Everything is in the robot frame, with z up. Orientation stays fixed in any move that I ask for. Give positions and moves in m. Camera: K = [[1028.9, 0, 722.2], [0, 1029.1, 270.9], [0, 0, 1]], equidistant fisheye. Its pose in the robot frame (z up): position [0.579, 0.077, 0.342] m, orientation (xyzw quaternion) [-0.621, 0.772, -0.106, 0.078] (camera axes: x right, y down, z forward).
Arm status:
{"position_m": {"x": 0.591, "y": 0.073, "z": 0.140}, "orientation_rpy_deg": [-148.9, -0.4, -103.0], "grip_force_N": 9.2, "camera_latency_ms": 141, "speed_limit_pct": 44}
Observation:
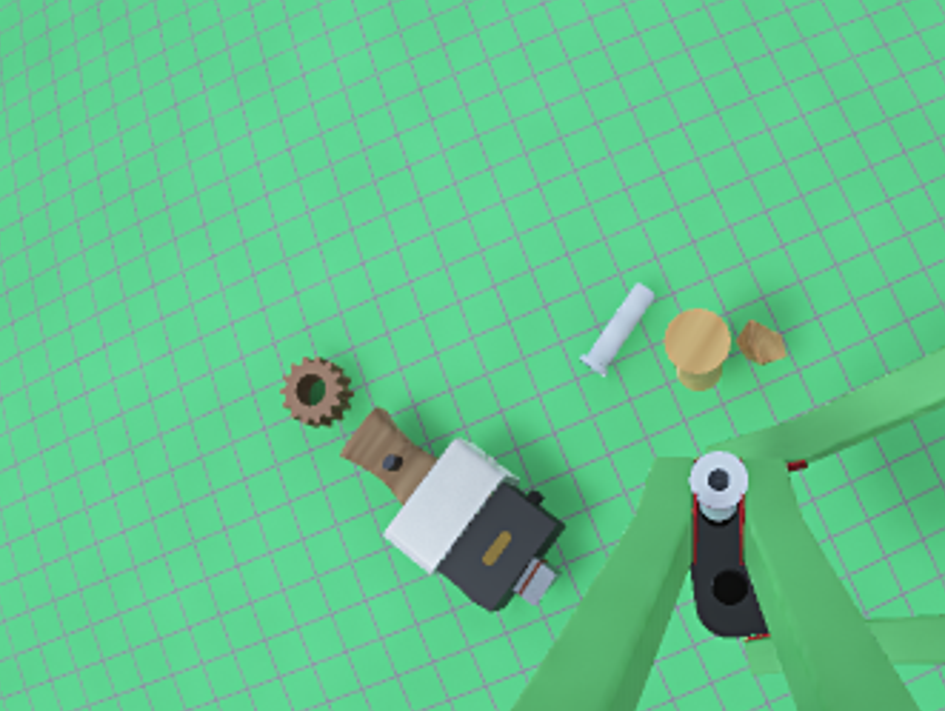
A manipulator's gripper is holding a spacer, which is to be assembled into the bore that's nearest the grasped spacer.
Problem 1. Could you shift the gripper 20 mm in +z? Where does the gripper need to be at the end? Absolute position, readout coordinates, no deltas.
{"x": 0.591, "y": 0.073, "z": 0.160}
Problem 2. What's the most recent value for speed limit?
44%
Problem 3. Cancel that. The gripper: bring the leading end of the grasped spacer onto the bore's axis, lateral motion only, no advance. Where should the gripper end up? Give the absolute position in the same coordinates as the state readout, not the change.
{"x": 0.591, "y": 0.073, "z": 0.140}
